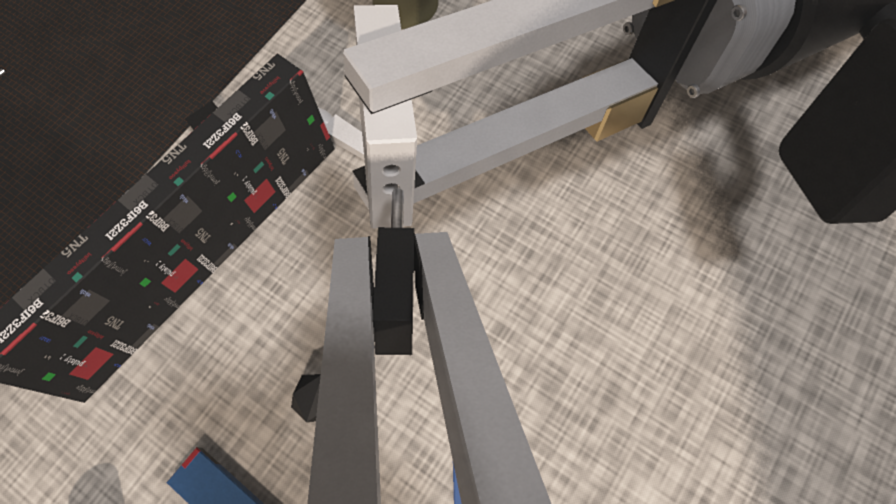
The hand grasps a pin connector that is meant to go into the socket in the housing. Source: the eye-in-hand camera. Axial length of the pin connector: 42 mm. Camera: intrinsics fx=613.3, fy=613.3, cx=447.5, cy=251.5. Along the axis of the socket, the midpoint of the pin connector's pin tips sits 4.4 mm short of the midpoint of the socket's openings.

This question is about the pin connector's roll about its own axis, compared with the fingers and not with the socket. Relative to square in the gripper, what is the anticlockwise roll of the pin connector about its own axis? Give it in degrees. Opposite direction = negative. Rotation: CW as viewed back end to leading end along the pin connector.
0

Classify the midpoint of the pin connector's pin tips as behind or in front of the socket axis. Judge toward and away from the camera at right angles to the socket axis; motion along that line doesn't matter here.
Behind

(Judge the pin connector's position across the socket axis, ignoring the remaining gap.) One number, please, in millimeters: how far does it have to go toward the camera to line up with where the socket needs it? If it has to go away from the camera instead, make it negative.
+5 mm

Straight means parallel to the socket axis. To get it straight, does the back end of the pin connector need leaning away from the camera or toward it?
Away from the camera

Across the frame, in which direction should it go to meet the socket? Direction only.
left

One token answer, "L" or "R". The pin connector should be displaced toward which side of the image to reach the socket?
L

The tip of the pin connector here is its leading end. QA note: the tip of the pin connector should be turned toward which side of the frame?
Left
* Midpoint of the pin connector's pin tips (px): [398, 202]
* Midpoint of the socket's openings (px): [391, 179]
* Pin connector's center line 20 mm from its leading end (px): [396, 261]
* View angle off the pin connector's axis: 49°
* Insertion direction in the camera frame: [-0.14, -0.86, 0.50]
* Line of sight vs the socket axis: 53°
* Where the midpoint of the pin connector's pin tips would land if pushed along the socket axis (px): [396, 189]
